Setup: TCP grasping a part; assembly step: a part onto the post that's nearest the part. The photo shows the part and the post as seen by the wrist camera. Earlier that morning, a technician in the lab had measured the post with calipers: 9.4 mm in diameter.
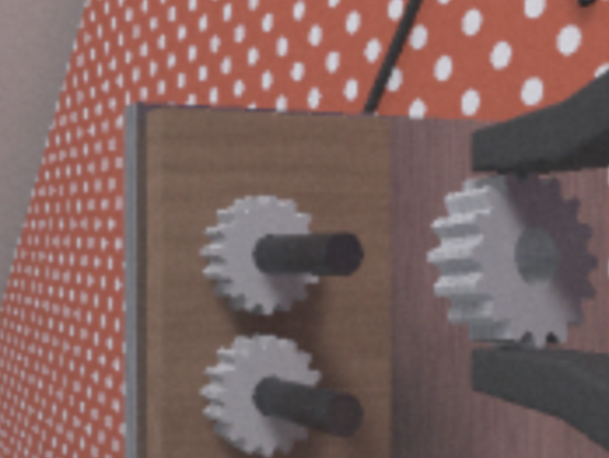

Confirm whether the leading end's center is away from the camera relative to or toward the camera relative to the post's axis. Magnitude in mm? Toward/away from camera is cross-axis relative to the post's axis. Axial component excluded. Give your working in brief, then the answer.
Leading end at (493, 261), post at (344, 253)
Gap along the axis ≈ 43.1 mm
Pushed straight on, it lands at (341, 261)
Its miss has a component of 2.7 px toward the camera
Scale that way ≈ 4.11 px/mm
Offset = 2.7 / 4.11 = 0.7 mm
Final answer: toward, 0.7 mm

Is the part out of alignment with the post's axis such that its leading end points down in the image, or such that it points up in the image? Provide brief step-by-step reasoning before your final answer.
Leading end at (493, 261)
10 mm back along its center line: (546, 256)
If it were straight, that would be at (541, 262)
The difference has a component of 5.4 px up in the image
At about 6.35 px/mm, that's 5.4 / 6.35 = 0.9 mm
Its rear end leans asin(0.9 / 10) = 5° that way, so its leading end points down in the image
Final answer: down

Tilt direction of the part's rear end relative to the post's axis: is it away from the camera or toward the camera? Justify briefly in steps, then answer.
If it were straight, the part would be seen about 42° from end-on
It's seen about 49° from end-on
Its rear end leans 49 - 42 = 7° away from the camera, so its leading end points toward the camera
Final answer: away
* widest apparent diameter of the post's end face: 44 px
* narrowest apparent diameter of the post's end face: 38 px
